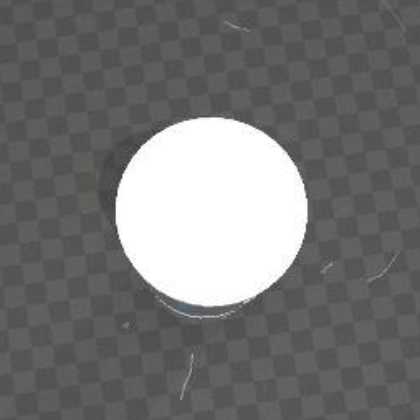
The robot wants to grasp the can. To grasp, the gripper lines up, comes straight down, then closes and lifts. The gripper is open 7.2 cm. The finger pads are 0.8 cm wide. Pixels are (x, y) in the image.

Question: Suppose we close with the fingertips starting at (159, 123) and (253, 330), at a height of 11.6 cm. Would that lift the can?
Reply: Yes
